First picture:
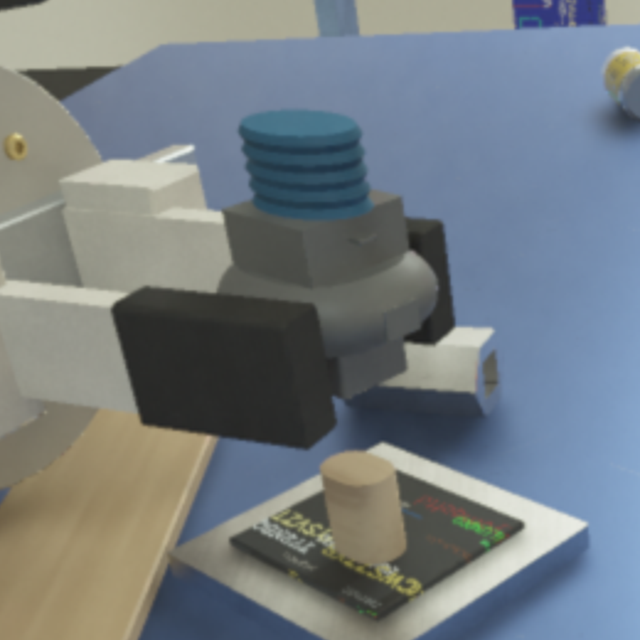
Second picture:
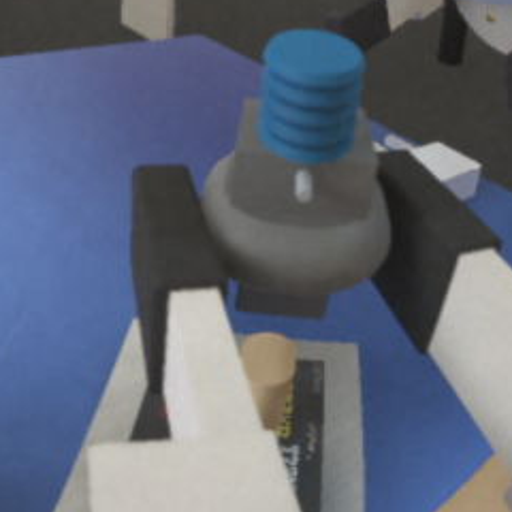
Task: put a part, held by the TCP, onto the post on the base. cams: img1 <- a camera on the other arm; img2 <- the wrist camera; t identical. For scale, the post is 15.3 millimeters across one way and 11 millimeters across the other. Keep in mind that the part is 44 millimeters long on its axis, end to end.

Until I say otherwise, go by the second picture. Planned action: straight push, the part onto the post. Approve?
Yes. It's lined up and straight, so push it straight on.
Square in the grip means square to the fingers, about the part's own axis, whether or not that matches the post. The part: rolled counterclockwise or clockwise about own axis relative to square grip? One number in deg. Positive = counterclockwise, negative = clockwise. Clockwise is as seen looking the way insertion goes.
-18.7
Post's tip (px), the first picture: (357, 468)
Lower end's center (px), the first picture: (341, 372)
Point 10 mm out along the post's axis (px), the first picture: (348, 420)
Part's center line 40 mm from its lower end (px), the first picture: (302, 148)
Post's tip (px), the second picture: (268, 357)
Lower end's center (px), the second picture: (281, 282)
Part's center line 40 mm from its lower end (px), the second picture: (312, 74)
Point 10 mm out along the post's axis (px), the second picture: (275, 321)
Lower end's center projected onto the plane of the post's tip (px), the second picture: (267, 357)
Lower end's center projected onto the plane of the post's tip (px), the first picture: (358, 468)
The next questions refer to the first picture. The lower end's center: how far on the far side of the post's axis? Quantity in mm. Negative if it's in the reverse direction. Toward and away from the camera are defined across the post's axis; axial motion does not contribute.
0
